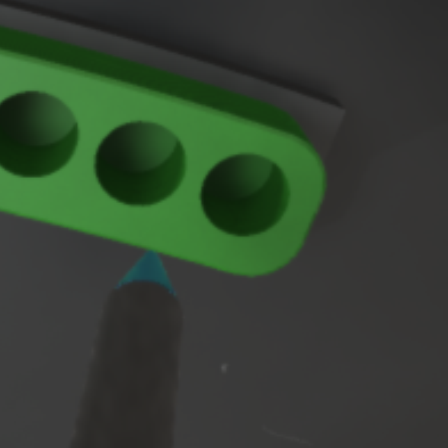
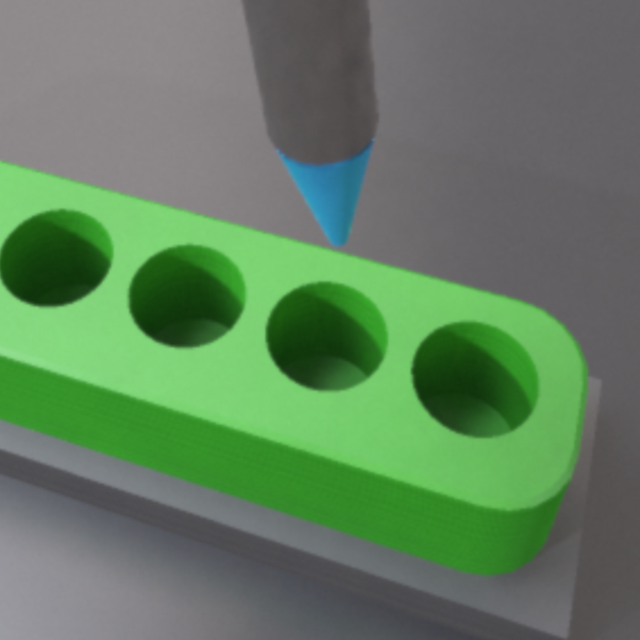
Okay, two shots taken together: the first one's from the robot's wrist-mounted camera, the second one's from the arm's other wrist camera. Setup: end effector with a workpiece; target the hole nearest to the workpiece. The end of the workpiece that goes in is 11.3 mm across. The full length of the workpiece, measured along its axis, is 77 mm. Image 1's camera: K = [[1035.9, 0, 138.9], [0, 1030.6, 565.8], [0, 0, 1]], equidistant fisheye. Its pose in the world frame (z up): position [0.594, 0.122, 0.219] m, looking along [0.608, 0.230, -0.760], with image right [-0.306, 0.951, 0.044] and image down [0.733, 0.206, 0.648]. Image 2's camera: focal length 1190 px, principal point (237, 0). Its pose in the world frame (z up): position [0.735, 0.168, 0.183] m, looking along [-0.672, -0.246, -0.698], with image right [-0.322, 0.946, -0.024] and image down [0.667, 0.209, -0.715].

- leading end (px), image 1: (151, 256)
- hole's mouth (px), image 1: (140, 164)
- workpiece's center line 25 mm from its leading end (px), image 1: (140, 327)
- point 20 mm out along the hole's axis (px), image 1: (145, 200)
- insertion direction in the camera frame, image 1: [-0.04, -0.65, 0.76]
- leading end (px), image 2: (338, 238)
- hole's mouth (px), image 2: (326, 334)
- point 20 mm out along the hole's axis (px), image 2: (330, 253)
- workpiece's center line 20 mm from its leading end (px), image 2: (323, 131)
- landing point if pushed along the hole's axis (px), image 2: (330, 371)
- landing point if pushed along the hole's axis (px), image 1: (142, 191)

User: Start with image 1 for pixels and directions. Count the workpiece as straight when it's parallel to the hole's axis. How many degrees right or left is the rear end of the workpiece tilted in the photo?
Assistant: 7° left.

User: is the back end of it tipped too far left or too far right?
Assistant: left

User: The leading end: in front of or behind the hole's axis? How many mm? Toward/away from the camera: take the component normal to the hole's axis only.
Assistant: 6 mm behind

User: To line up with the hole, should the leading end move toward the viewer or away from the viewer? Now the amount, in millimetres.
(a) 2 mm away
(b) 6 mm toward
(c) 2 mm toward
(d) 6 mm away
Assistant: b

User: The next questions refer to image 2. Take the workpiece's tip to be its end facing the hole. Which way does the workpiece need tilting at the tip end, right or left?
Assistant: Left
